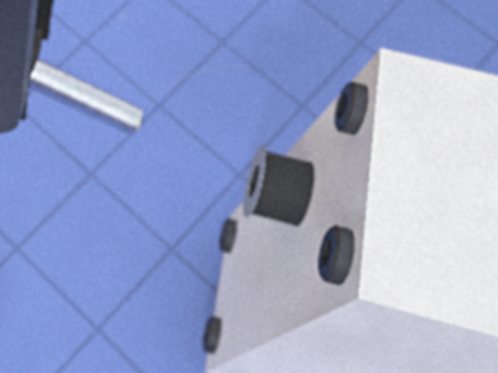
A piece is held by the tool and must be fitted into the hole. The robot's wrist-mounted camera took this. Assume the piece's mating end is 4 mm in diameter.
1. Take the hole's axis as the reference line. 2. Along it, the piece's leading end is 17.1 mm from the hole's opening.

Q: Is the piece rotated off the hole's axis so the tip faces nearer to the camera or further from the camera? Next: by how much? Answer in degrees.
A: Further, 23°
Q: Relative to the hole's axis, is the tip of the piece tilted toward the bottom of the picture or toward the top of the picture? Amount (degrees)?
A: Down, 10°
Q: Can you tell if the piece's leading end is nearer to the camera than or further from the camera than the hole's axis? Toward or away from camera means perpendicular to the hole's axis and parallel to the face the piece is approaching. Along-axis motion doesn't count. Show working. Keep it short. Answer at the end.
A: Tip at [137, 122], hole at [254, 181]
Gap along the axis ≈ 17.1 mm
Pushed straight in, it lands at [265, 155]
Its miss has a component of 5.1 px nearer to the camera
Scale that way ≈ 1.55 px/mm
Offset = 5.1 / 1.55 = 3.3 mm
Answer: Nearer
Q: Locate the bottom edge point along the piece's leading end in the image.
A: [133, 131]
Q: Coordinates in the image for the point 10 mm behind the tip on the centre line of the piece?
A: [73, 92]
